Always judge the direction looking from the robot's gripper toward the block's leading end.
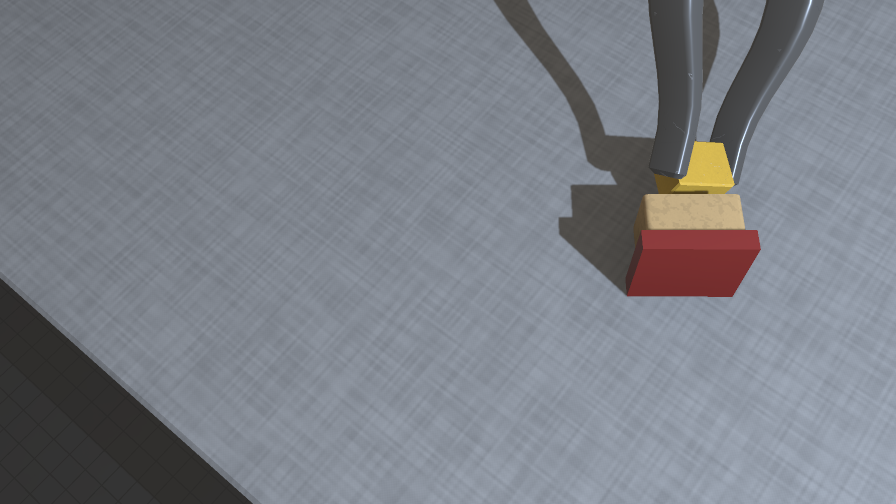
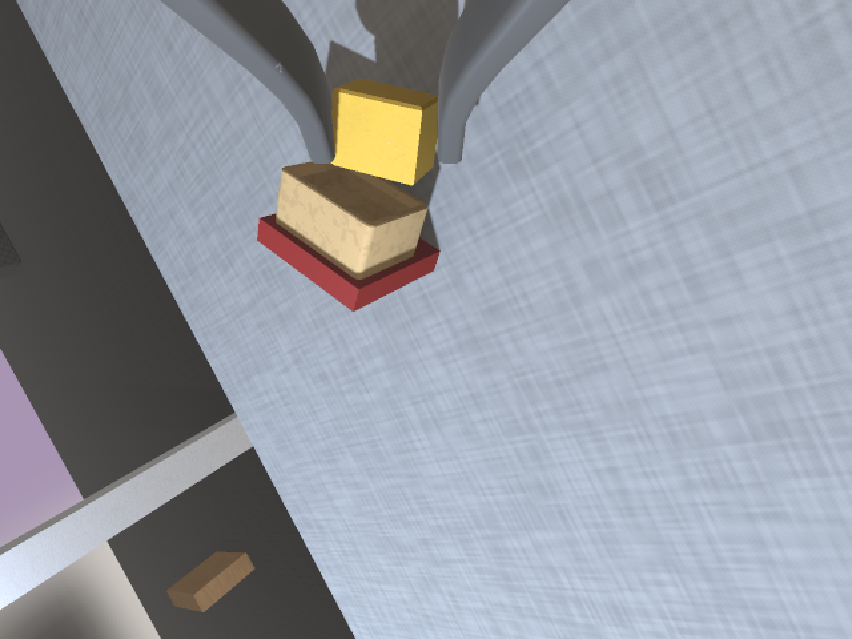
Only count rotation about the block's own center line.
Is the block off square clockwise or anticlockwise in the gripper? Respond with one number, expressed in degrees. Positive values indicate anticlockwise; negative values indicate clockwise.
-20
